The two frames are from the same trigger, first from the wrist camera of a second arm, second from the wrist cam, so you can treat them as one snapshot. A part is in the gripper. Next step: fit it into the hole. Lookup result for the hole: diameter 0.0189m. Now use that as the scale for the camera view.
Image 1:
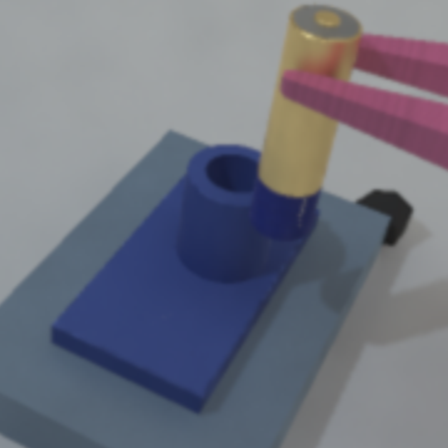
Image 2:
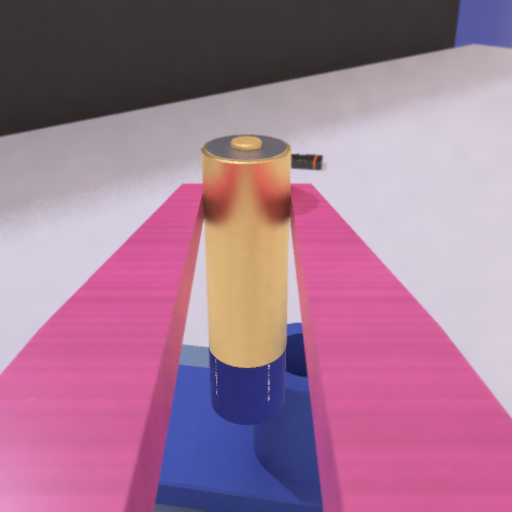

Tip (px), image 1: (280, 220)
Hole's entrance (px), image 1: (236, 173)
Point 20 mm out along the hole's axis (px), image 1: (246, 119)
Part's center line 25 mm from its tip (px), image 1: (296, 151)
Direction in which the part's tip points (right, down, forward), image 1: [-0.14, 0.79, 0.60]
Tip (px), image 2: (247, 398)
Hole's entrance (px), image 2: (307, 354)
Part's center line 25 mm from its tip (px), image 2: (247, 312)
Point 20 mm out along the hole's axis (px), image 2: (310, 291)
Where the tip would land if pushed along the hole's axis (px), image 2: (247, 399)
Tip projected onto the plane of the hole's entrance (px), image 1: (280, 221)
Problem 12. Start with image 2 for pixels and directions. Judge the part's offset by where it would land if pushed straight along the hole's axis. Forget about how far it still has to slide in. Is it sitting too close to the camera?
Yes
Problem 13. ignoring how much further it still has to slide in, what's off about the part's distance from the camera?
it's too close
